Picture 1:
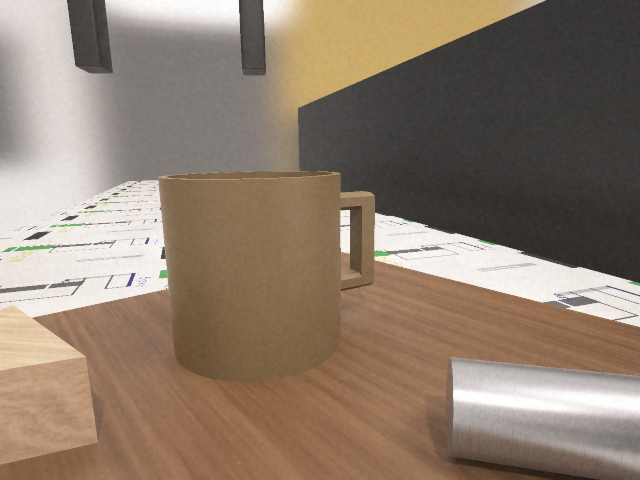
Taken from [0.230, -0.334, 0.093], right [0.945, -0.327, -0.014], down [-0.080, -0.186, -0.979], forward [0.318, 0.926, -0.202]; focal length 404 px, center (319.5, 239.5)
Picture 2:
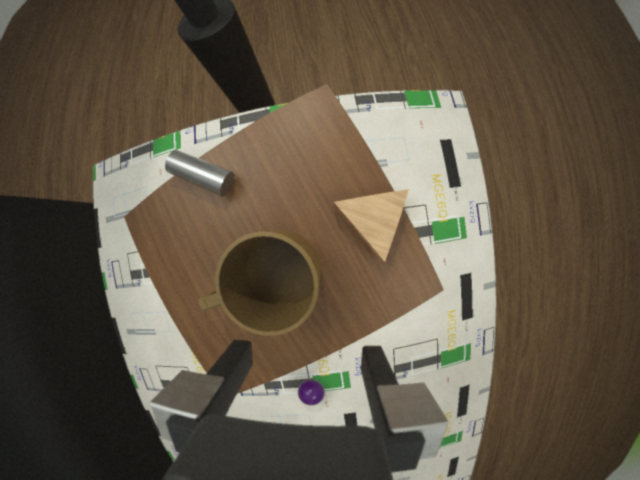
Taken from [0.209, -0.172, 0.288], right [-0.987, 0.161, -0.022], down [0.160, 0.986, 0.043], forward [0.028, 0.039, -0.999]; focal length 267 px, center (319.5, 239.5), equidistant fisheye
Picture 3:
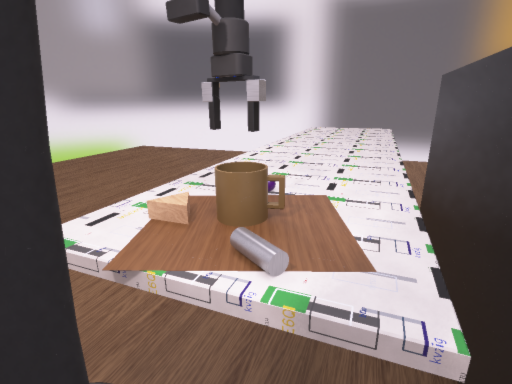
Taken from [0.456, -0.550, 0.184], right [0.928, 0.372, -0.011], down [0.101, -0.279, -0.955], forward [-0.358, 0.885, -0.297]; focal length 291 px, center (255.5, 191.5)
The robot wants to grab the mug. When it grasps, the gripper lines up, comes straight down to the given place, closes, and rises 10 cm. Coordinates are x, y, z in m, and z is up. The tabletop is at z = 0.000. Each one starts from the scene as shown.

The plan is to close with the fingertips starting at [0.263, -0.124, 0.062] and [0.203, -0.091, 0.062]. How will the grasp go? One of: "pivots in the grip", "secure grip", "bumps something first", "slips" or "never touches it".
secure grip

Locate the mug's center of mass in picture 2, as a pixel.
[270, 276]

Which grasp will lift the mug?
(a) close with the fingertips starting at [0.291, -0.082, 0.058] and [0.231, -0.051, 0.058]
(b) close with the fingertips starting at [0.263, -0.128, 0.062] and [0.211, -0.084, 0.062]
(b)

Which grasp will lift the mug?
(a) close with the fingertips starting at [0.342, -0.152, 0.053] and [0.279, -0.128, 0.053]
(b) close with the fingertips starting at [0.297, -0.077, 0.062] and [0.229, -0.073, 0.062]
(a)
